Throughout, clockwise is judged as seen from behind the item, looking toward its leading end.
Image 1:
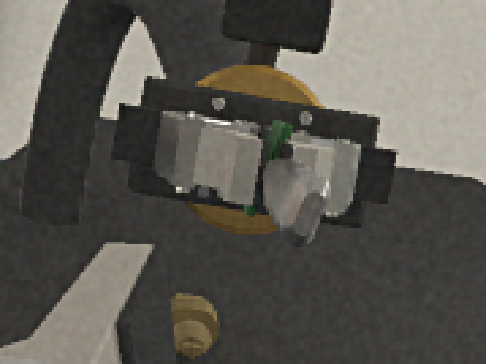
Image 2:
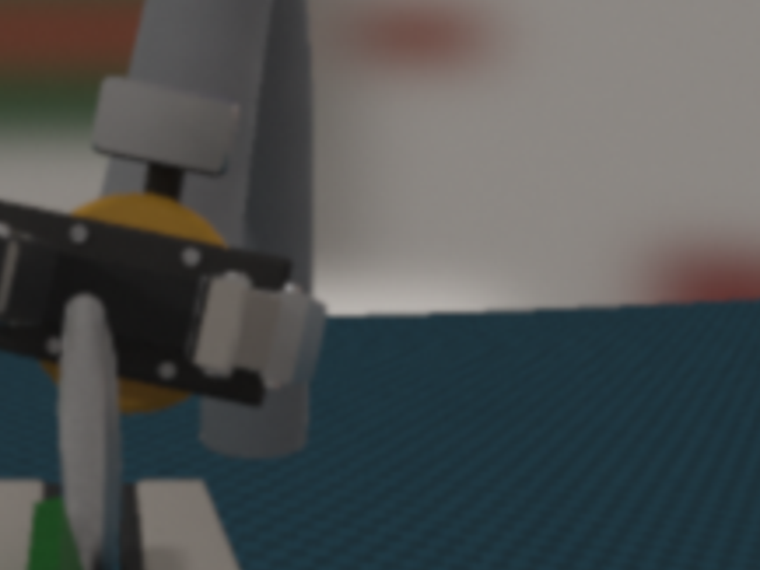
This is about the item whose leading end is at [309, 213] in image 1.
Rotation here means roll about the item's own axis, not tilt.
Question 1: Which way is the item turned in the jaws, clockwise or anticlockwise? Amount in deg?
anticlockwise, 14°
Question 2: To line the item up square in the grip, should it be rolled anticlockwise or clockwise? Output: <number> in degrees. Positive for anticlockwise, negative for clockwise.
-14
